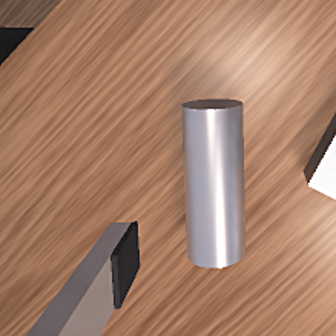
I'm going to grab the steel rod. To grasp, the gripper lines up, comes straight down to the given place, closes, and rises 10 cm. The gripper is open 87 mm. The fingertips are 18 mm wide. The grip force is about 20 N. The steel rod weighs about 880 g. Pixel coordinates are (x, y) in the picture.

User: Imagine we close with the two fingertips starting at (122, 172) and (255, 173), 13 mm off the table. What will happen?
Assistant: It's held firmly, and lifts cleanly.
